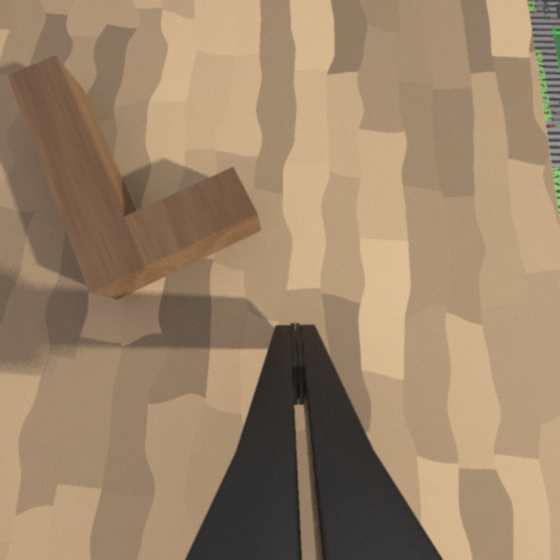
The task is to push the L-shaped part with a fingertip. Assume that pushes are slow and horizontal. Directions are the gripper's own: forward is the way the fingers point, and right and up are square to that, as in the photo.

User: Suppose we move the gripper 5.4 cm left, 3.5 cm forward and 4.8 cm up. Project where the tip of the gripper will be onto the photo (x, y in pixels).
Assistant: [158, 193]

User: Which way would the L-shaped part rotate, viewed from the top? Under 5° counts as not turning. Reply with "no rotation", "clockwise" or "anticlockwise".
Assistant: anticlockwise

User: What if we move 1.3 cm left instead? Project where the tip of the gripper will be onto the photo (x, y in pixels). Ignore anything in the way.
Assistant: [260, 340]

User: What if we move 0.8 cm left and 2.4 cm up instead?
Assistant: [271, 282]
